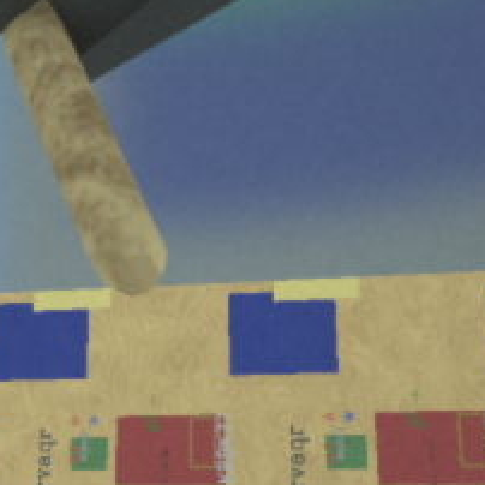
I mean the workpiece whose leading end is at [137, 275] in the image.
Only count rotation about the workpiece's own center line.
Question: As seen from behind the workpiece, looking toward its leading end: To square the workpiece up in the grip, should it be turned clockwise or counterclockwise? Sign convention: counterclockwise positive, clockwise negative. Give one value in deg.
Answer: -16

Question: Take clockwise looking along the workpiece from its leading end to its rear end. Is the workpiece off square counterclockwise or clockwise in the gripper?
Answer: Clockwise

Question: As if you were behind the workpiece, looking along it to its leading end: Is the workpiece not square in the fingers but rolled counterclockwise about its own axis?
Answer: Yes

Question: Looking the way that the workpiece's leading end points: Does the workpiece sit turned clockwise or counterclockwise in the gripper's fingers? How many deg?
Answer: 16° counterclockwise
